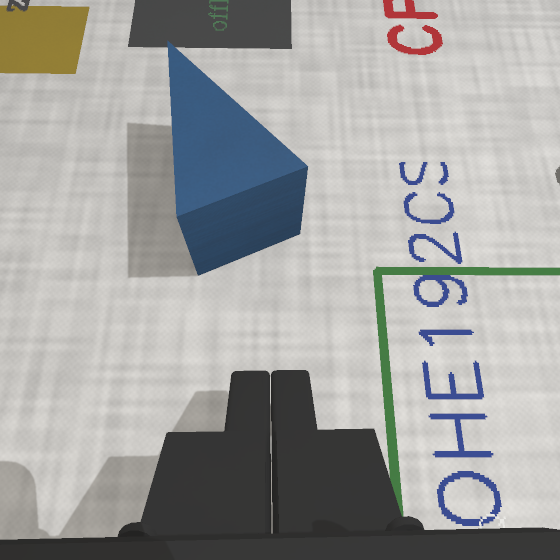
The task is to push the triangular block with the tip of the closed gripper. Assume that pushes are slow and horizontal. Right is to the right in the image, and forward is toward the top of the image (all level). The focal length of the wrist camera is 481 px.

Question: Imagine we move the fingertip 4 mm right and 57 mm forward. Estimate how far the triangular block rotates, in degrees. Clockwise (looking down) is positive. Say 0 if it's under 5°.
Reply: -19
